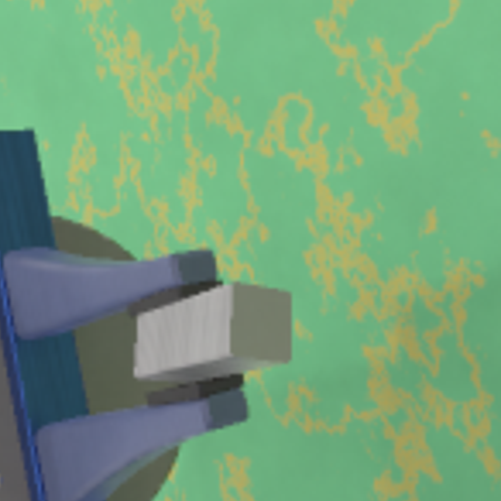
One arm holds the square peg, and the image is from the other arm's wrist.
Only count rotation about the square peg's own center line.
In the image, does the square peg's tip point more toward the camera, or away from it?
Toward

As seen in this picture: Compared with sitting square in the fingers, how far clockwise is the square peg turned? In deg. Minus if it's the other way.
17
